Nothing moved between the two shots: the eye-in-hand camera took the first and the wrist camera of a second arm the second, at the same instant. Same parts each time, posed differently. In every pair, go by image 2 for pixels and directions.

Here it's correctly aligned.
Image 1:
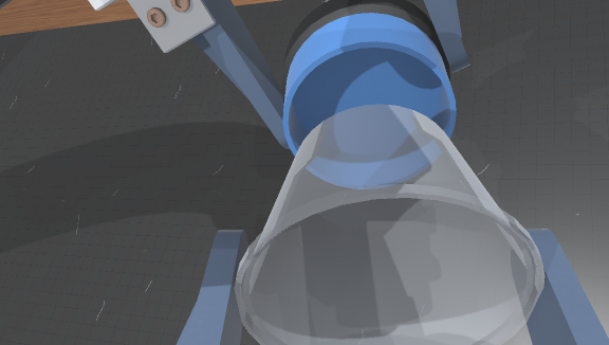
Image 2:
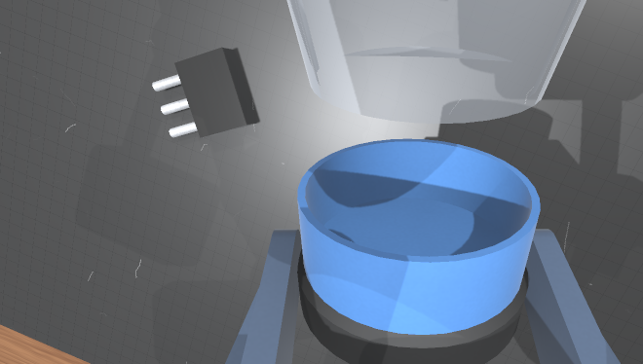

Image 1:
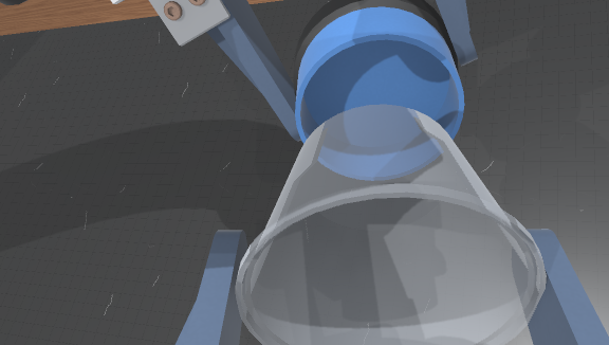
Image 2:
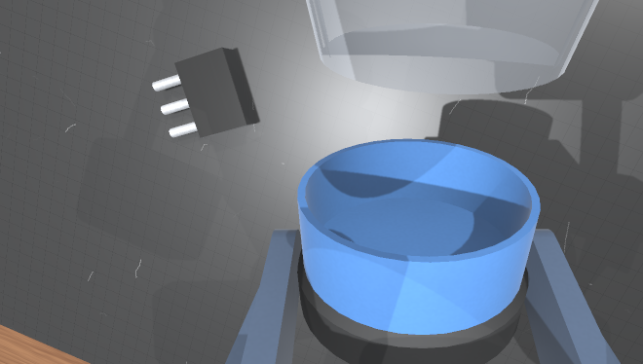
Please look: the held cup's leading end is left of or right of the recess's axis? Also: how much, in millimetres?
Right, 2.1 mm
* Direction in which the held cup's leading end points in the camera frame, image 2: [-0.01, 0.81, 0.58]

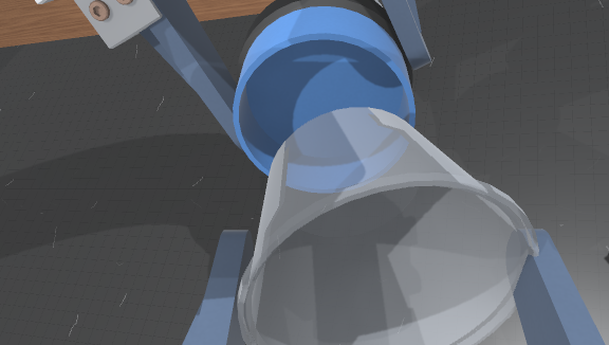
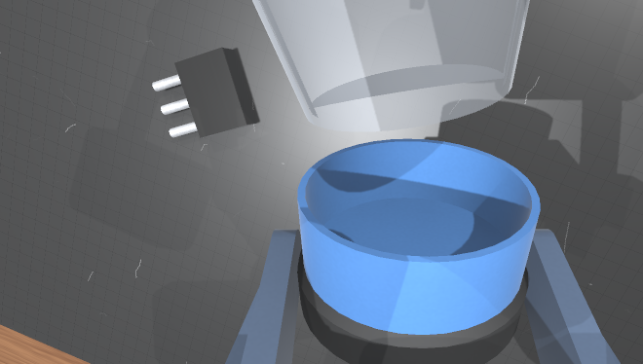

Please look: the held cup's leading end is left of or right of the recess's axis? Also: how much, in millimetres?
Left, 3.3 mm
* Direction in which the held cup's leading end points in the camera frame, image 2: [0.17, 0.85, 0.51]
